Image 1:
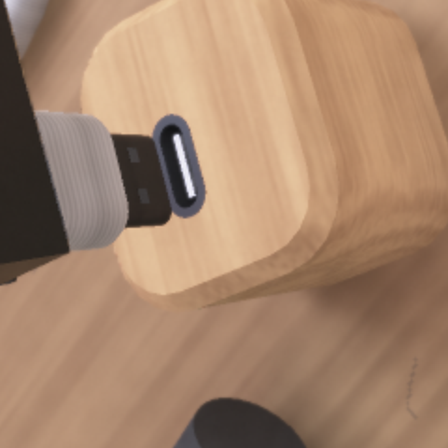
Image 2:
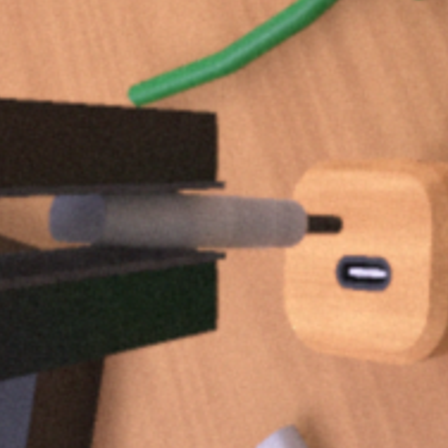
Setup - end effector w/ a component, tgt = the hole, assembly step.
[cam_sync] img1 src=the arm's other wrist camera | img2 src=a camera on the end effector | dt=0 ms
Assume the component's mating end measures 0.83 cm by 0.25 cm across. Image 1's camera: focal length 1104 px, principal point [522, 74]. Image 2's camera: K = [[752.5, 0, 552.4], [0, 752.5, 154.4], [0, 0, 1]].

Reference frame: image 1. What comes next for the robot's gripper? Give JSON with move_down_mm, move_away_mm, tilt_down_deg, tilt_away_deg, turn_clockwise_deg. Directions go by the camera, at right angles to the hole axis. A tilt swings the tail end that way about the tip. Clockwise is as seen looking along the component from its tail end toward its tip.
{"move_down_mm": -1.3, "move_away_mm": 7.9, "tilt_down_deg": 1, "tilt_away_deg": 1, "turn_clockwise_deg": 0}
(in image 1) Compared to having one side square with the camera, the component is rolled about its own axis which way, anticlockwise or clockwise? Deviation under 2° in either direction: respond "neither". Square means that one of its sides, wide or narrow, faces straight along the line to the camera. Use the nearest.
anticlockwise
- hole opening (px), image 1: [178, 165]
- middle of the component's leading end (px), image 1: [154, 180]
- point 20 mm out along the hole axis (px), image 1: [16, 166]
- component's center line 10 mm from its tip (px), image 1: [67, 181]
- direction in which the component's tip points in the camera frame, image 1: [0.39, 0.08, 0.92]
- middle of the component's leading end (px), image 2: [320, 224]
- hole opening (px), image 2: [363, 273]
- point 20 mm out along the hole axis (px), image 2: [245, 282]
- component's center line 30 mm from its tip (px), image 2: [76, 217]
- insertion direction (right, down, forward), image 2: [0.49, 0.08, 0.87]
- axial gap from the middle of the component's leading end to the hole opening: 12.1 mm
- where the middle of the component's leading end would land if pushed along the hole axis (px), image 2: [385, 224]
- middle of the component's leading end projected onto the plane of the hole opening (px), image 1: [241, 178]
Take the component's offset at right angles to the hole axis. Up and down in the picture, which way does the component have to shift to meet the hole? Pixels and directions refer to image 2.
Down
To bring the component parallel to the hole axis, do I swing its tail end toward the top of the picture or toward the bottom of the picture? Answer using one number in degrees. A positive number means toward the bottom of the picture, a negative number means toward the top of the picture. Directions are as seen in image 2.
1
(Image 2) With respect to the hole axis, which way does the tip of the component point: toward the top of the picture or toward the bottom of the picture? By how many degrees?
down, 1°
